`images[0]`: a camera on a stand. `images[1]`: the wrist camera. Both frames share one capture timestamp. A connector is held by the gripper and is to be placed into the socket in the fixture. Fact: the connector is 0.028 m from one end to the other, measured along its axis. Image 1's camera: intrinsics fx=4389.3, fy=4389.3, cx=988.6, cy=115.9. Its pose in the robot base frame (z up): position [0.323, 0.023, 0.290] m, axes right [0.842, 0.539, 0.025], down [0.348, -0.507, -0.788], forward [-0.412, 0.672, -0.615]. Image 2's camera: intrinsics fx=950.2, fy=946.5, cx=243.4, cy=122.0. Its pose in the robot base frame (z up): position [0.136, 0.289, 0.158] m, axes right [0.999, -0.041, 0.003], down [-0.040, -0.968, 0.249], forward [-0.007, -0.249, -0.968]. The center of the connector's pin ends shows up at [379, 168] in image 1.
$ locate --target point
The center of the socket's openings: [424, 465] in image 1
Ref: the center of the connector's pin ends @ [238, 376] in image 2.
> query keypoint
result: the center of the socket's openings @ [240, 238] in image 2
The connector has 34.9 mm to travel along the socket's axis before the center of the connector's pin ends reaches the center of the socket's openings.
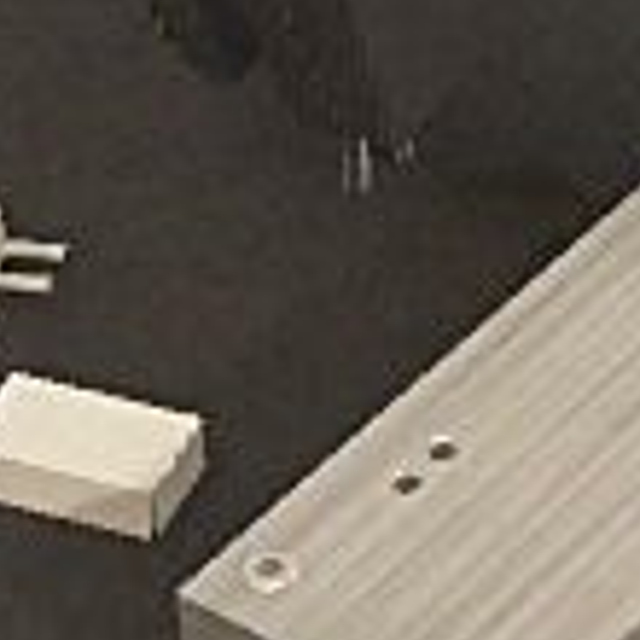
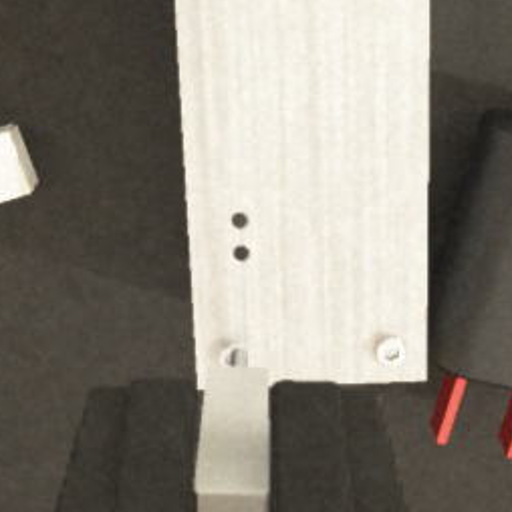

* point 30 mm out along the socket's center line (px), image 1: [404, 198]
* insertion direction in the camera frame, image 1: [-0.03, 0.79, 0.61]
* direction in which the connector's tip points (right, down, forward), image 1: [-0.01, 0.80, 0.61]
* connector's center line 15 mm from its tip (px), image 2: [235, 456]
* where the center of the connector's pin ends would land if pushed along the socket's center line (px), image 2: [239, 254]
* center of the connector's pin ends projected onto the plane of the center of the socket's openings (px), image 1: [403, 481]
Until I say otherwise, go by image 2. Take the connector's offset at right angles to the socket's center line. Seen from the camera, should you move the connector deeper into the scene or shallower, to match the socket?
Shallower
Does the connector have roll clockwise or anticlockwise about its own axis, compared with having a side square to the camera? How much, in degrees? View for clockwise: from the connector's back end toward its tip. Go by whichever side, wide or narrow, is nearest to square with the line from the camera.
2° anticlockwise
